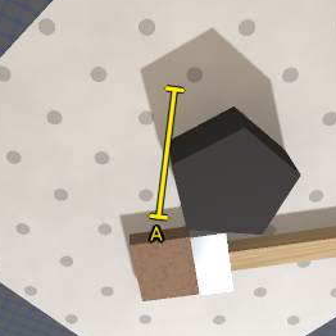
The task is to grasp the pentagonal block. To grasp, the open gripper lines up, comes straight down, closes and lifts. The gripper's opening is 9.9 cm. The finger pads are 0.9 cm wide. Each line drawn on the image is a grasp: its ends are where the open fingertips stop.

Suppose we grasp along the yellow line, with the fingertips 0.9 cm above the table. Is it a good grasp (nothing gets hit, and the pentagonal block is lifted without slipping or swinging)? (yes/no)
no
